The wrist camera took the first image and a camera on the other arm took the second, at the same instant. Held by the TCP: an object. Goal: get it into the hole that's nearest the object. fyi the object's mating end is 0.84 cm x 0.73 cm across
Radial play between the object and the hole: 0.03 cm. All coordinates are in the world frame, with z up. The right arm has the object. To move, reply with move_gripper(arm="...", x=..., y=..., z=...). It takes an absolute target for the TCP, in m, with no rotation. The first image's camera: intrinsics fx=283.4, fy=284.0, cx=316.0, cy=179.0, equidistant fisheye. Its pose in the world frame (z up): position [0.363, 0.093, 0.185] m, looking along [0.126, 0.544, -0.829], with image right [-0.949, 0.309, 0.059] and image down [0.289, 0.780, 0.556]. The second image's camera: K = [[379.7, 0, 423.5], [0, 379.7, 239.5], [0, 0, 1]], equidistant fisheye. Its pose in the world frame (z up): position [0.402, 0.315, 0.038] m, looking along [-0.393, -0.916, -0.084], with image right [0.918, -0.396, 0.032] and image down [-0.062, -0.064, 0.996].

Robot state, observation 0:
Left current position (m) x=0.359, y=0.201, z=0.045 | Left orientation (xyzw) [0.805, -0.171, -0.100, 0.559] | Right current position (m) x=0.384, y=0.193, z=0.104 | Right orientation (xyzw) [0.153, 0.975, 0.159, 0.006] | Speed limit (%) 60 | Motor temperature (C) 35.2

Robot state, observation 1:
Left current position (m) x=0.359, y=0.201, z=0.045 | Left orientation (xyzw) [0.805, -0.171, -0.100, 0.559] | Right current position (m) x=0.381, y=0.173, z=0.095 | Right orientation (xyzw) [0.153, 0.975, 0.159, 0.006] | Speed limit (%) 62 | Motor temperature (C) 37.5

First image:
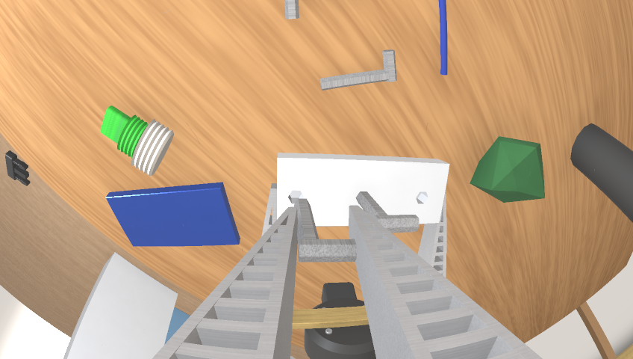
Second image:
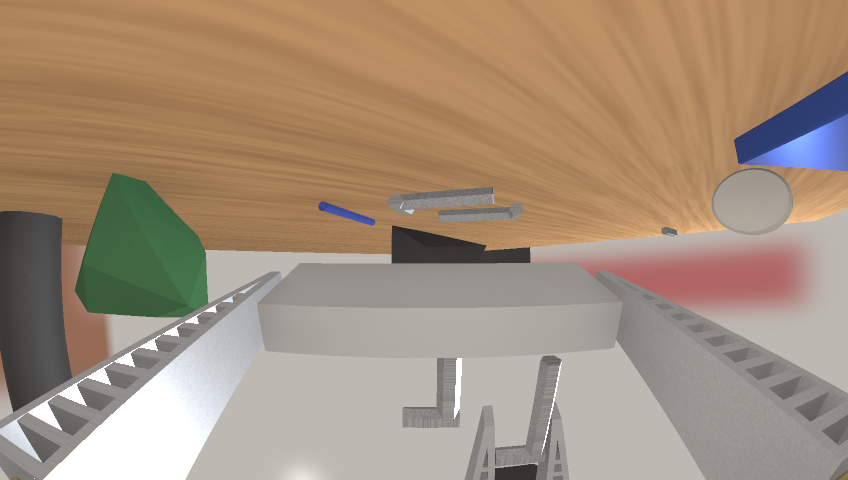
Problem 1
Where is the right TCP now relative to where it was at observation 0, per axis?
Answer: x=-0.003, y=-0.020, z=-0.009
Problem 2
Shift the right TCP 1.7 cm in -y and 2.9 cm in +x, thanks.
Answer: move_gripper(arm="right", x=0.410, y=0.156, z=0.095)
